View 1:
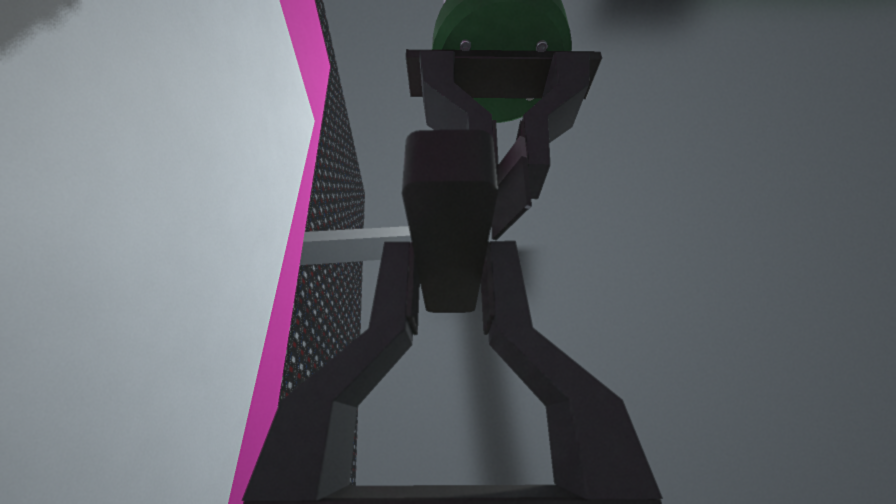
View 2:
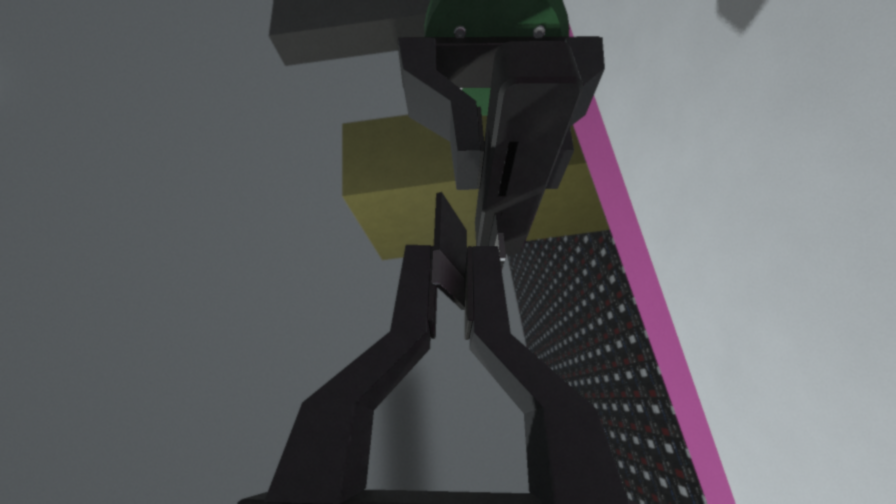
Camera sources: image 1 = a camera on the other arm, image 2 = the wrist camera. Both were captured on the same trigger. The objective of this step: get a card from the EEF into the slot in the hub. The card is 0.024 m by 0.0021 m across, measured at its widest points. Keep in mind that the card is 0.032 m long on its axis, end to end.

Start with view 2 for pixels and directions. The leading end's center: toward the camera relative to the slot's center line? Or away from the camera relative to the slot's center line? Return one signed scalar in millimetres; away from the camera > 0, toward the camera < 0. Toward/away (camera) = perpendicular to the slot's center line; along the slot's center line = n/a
+13
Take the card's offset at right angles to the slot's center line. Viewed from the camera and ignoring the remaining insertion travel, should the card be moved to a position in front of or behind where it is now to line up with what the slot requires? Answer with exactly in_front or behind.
in_front
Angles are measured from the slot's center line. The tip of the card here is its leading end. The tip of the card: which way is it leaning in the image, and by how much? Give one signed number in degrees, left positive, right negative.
-2°
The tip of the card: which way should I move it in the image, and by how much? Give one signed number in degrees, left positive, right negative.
2°
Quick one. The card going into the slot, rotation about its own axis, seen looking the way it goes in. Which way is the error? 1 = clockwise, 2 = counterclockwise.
2
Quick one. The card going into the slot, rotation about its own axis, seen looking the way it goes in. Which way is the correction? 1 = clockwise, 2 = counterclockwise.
1
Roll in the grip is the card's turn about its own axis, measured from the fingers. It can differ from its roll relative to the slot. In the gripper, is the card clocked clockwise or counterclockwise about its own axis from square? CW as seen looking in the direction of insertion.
Counterclockwise
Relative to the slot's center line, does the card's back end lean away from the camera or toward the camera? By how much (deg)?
0°
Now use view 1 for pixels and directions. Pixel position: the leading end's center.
(510, 224)
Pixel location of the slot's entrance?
(463, 207)
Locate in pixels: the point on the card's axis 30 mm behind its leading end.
(506, 161)
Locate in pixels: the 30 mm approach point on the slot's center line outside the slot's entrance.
(461, 137)
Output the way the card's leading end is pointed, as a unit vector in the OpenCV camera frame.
[-0.03, 0.88, -0.48]
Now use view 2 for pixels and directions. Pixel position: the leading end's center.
(452, 212)
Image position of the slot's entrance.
(507, 172)
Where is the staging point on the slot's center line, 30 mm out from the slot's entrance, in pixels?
(517, 254)
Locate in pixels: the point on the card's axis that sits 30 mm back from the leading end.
(451, 291)
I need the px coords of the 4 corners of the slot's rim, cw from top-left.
(509, 142), (518, 142), (505, 197), (498, 197)
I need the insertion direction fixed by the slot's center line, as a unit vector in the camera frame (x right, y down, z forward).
[-0.01, -0.87, 0.49]
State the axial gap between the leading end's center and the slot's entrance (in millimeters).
4 mm
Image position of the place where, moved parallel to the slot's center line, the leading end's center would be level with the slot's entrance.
(452, 203)
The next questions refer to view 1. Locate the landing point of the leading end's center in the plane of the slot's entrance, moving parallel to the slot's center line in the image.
(511, 233)
